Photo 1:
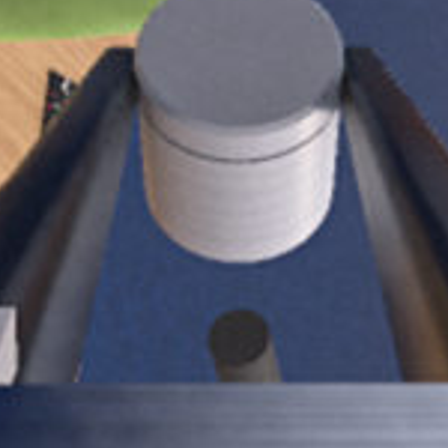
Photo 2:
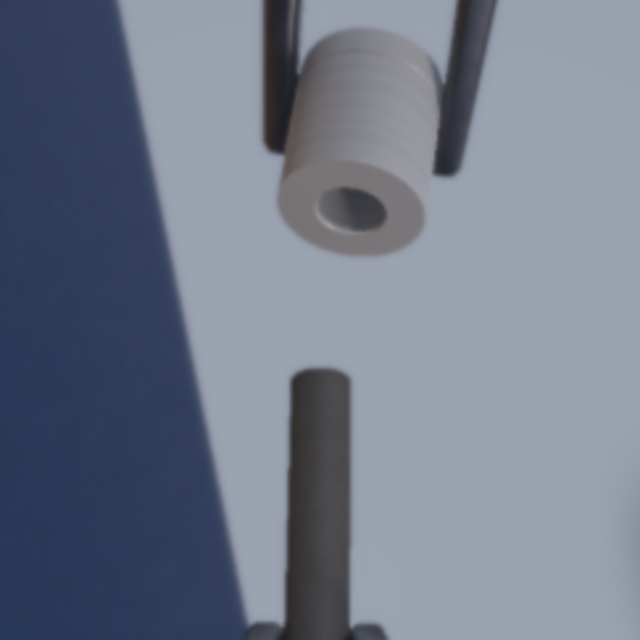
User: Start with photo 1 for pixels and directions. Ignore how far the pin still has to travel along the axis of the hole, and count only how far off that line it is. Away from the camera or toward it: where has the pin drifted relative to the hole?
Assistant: Toward it
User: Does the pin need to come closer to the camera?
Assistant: No.
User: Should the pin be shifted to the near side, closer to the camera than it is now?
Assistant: No
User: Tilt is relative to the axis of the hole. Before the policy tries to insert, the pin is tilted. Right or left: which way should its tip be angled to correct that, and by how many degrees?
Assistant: Right, 7 degrees
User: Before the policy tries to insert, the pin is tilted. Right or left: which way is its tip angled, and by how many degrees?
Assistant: Left, 7 degrees
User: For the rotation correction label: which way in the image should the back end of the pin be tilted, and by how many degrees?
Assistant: Left, 7°
